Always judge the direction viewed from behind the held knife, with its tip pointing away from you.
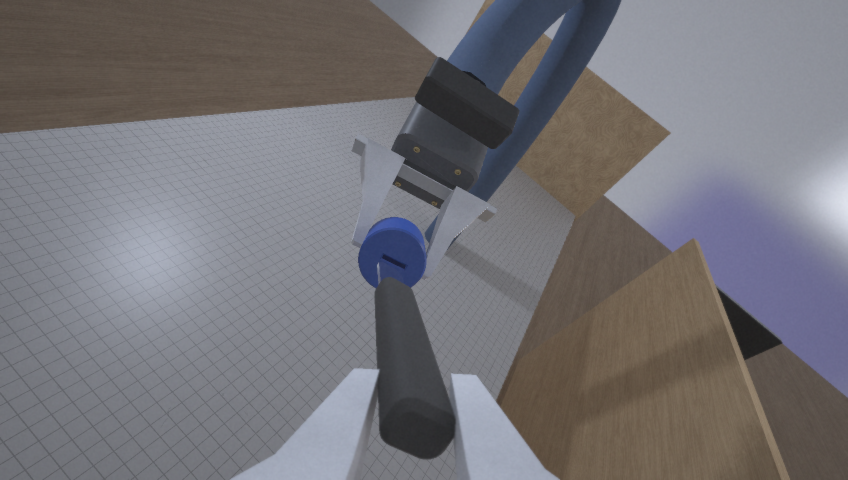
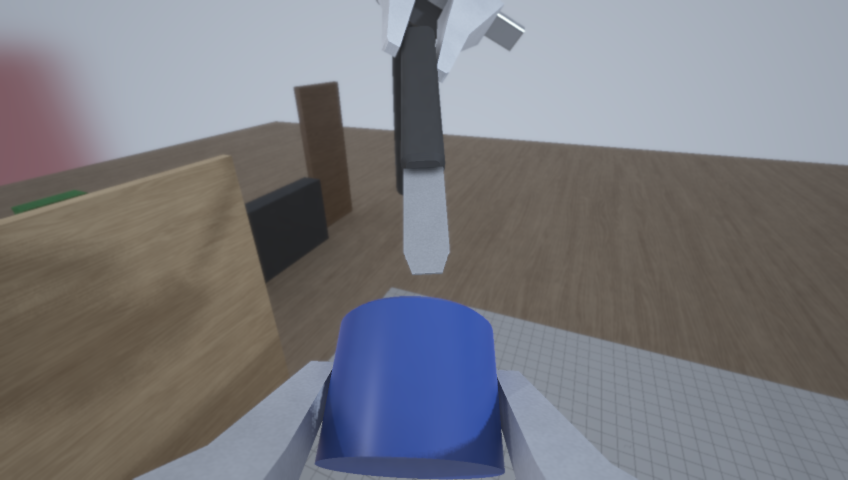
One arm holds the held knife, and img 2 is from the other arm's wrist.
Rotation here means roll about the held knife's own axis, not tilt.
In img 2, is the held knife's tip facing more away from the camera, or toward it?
toward
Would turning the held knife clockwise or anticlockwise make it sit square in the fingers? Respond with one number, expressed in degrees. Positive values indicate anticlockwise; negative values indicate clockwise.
+29
